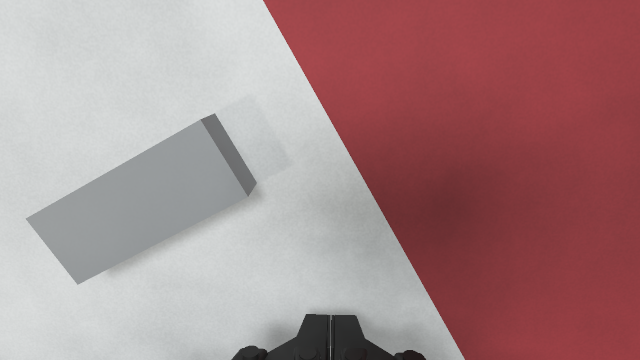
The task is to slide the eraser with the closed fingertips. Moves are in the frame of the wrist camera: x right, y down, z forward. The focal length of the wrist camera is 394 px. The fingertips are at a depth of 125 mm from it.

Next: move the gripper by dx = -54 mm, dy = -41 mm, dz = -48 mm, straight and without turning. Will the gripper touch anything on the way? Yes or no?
No
